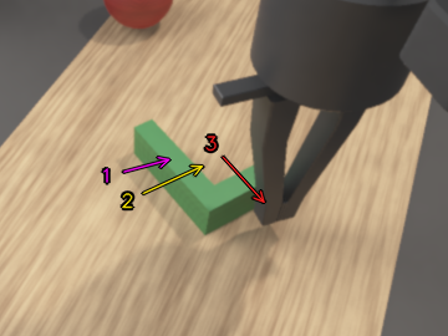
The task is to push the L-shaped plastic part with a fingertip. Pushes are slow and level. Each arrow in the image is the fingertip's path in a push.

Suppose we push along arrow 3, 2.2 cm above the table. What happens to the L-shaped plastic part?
It slides, and turns clockwise by about 20° (seen from above).
